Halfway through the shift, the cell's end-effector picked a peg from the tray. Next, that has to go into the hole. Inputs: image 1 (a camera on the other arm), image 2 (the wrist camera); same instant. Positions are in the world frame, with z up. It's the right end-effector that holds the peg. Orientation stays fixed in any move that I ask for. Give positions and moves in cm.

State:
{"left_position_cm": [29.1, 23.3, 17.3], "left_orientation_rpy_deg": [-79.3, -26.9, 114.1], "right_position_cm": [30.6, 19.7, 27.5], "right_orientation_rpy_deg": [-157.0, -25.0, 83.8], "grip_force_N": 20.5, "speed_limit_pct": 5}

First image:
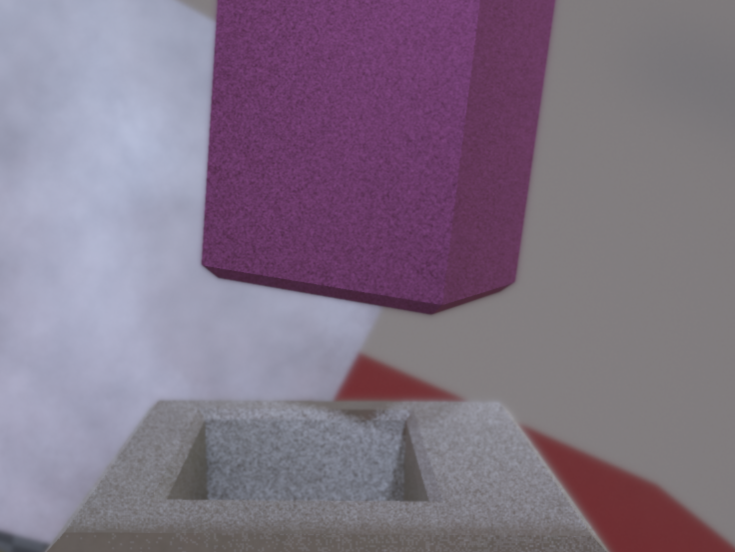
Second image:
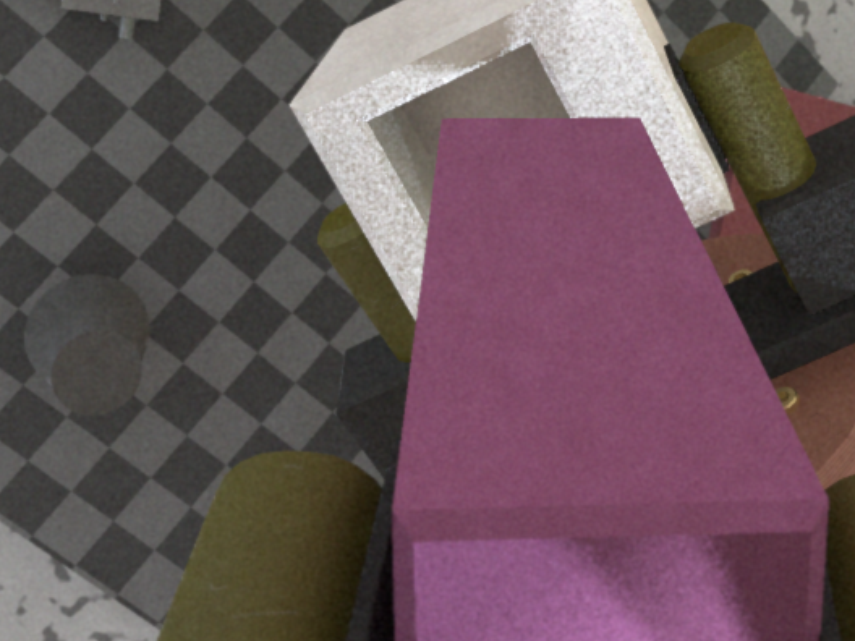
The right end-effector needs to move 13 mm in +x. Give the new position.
[31.9, 19.7, 27.5]
